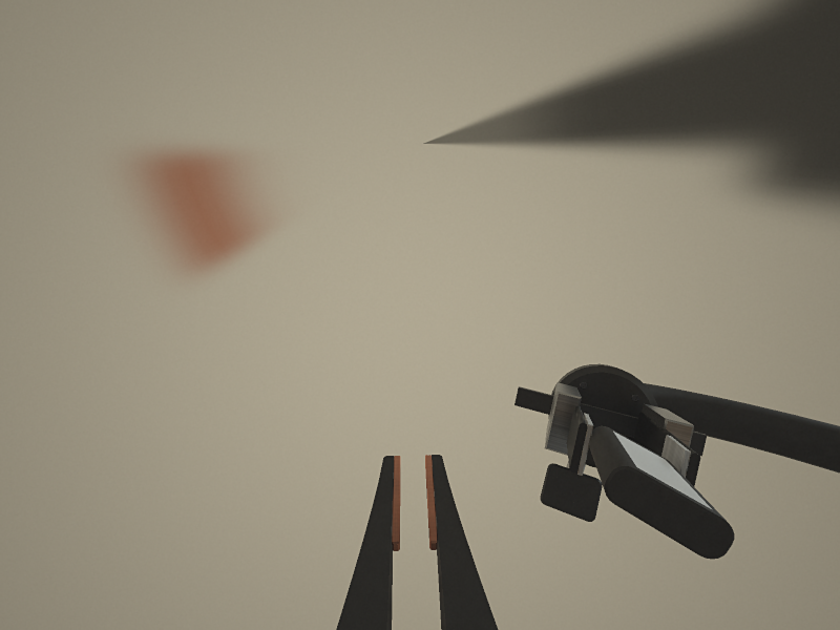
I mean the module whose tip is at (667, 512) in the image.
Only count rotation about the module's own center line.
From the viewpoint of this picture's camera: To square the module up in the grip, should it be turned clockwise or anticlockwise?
anticlockwise

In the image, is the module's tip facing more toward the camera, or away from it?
toward
